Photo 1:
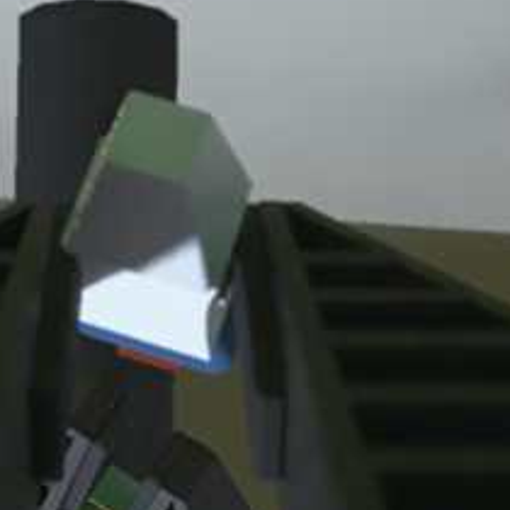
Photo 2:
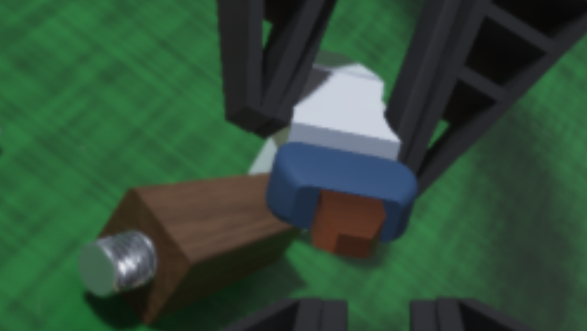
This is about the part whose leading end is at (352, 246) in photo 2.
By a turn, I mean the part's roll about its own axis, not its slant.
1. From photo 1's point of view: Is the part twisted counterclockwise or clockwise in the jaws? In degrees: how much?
Clockwise, 18°
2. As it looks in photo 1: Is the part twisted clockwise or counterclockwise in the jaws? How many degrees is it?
Clockwise, 18°
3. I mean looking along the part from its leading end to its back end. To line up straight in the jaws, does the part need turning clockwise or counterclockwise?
Clockwise
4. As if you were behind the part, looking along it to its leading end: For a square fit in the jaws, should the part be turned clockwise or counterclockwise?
Counterclockwise
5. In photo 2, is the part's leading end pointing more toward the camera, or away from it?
Toward
